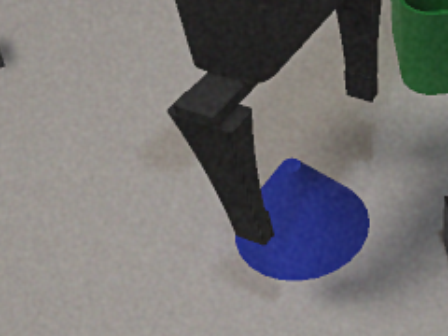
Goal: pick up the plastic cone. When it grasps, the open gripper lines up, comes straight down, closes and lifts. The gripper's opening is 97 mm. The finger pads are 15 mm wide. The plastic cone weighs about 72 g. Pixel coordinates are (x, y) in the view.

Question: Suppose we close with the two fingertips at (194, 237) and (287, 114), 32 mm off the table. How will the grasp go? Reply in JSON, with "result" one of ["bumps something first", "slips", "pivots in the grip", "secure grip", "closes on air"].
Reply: {"result": "closes on air"}
